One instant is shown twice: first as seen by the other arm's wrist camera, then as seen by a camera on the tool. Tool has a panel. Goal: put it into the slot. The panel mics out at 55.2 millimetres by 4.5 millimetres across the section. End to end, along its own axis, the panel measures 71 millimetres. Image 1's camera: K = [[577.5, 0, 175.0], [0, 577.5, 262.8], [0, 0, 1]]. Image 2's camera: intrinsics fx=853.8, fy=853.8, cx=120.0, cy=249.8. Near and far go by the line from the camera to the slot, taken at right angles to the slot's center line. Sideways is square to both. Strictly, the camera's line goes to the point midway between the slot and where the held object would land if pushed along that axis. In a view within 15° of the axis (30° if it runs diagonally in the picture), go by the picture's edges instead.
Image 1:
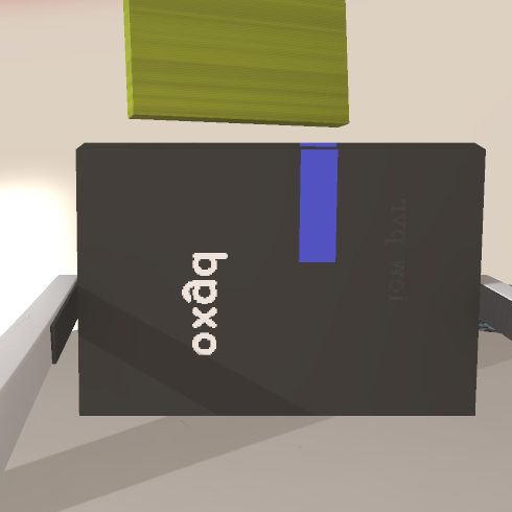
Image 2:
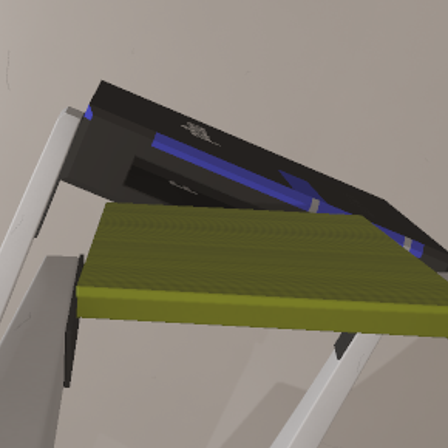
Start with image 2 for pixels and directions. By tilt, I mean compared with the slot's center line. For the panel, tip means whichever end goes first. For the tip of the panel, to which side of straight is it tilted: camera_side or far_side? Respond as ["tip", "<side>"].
["tip", "far_side"]
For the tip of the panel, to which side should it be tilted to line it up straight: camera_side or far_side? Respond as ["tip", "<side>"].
["tip", "camera_side"]
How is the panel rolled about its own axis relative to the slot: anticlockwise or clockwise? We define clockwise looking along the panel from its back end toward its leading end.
Anticlockwise
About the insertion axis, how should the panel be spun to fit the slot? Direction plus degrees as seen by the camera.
CW 20°
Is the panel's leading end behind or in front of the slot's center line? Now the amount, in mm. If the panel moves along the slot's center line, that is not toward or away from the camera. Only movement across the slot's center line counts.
In front, 3.3 mm
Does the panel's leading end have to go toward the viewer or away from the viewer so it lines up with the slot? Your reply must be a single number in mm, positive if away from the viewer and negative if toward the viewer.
3.3
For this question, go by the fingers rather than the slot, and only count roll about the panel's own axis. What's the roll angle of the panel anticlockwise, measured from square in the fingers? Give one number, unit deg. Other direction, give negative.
0
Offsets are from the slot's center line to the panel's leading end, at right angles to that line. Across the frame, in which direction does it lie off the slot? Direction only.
left
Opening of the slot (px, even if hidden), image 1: [263, 146]
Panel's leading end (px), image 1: [244, 121]
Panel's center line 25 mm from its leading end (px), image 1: [240, 13]
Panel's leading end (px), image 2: [232, 218]
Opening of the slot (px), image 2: [248, 220]
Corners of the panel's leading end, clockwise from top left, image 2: [106, 202], [361, 215], [359, 235], [105, 222]
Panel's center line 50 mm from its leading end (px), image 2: [259, 275]
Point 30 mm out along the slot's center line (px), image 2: [266, 258]
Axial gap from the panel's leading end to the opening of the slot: 5.7 mm
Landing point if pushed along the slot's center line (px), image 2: [229, 212]
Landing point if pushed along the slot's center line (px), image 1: [244, 146]
